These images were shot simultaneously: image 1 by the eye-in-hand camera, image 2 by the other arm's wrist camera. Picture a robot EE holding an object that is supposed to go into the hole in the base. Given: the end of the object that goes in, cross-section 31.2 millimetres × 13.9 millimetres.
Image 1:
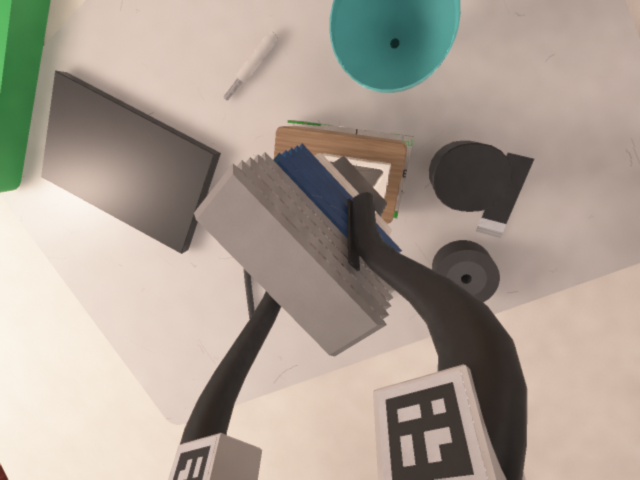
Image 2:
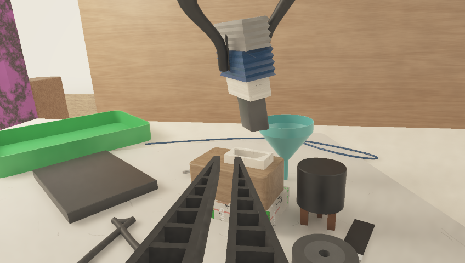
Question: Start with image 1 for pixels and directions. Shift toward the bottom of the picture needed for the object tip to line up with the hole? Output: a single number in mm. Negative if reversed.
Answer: -1
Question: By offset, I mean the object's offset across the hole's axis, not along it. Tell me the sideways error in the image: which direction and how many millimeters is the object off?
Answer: Right, 5 mm
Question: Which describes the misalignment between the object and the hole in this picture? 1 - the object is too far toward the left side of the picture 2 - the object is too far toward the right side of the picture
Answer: 2
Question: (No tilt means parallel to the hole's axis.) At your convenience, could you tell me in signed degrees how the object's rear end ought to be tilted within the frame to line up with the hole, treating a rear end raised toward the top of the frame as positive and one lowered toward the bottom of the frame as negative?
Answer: +5°
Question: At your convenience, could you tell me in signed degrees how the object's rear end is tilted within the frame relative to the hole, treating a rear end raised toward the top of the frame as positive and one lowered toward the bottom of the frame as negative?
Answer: -5°
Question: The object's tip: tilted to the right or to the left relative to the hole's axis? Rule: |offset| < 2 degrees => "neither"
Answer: right
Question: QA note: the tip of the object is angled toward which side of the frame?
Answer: Right
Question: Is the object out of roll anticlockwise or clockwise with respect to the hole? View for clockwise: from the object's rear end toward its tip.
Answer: clockwise
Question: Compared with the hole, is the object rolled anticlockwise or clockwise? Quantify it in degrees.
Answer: 38 degrees clockwise
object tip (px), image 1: [356, 188]
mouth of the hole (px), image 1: [352, 178]
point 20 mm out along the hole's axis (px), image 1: [346, 184]
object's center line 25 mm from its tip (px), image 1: [342, 203]
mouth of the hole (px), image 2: [248, 153]
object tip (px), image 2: [253, 126]
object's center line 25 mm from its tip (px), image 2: [249, 98]
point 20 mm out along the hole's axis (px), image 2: [248, 131]
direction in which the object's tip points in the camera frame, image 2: [0.16, 0.93, 0.34]
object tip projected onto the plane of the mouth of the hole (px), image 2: [254, 154]
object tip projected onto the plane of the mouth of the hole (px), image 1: [361, 180]
